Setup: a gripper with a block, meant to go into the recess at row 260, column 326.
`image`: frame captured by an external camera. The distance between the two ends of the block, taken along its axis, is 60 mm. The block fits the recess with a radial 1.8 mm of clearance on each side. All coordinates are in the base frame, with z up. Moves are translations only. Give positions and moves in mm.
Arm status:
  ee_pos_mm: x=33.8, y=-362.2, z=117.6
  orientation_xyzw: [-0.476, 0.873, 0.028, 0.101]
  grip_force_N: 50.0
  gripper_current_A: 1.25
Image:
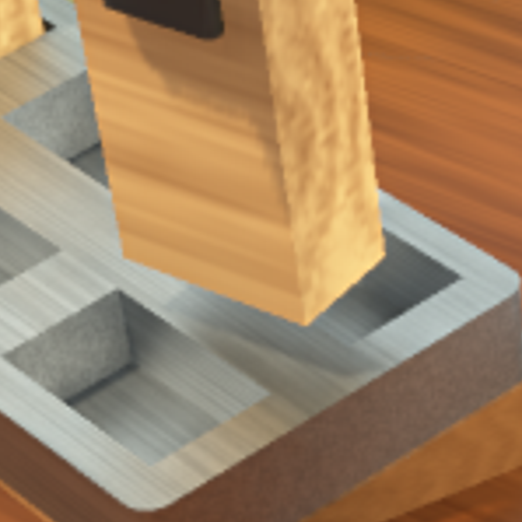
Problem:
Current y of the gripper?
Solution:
-362.2 mm

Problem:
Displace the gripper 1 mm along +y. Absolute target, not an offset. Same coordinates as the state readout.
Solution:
x=33.8, y=-361.2, z=117.6
